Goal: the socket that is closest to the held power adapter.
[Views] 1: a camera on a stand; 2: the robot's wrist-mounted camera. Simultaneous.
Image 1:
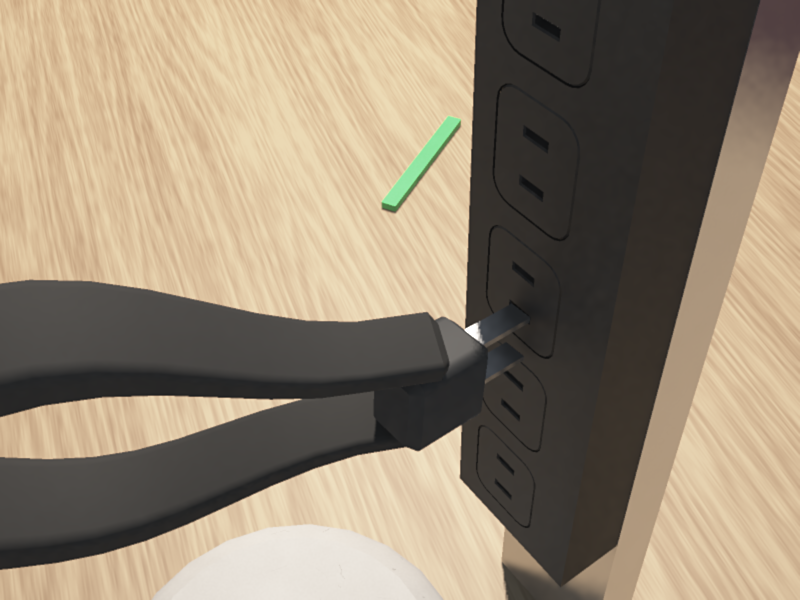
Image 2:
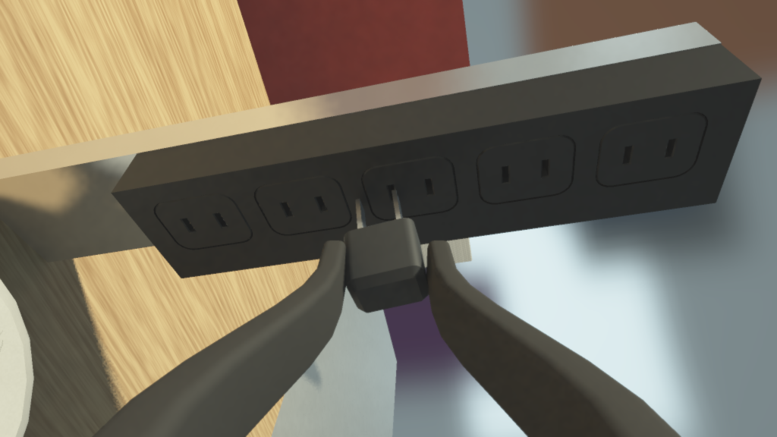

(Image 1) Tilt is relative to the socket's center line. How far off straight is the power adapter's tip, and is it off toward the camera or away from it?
6°, away from the camera
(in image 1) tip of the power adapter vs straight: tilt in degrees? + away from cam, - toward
+6°
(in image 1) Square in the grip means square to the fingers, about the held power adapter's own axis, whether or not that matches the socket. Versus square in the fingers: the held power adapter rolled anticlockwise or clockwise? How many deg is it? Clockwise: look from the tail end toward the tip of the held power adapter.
14 deg anticlockwise
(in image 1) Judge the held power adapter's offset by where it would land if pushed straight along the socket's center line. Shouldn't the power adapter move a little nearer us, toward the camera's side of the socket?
Yes
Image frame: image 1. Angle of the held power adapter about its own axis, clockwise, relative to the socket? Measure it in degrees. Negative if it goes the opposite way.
-2
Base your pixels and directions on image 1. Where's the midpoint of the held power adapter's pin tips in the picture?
(518, 331)
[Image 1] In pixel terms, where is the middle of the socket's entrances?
(521, 293)
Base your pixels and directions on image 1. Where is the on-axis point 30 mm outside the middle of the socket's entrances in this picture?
(418, 351)
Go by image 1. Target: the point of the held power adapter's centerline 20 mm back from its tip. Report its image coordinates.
(457, 367)
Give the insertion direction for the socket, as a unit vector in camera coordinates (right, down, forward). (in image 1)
[0.81, -0.44, 0.39]
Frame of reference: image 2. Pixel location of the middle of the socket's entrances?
(410, 190)
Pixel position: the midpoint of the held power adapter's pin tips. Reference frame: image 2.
(377, 200)
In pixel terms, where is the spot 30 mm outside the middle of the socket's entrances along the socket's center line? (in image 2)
(413, 256)
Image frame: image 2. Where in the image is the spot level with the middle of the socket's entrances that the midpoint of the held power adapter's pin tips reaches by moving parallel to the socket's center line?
(377, 198)
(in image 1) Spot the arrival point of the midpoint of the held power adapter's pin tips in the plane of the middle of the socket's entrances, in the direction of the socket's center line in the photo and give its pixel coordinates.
(521, 330)
